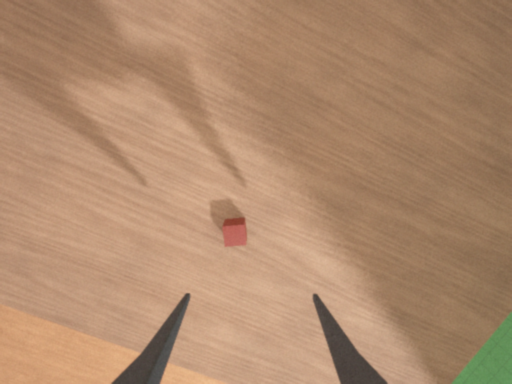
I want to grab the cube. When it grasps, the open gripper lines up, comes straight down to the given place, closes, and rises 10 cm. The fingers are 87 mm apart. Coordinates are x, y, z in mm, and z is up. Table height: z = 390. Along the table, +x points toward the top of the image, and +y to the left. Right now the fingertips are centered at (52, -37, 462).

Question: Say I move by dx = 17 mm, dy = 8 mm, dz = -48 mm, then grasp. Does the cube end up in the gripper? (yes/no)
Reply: no

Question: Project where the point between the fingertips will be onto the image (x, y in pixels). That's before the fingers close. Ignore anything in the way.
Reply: (243, 243)

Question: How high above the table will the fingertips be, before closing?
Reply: 23 mm

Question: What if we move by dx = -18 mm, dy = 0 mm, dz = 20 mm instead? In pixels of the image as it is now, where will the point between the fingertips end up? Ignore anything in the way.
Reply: (251, 341)

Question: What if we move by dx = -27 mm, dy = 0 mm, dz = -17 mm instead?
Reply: (252, 310)
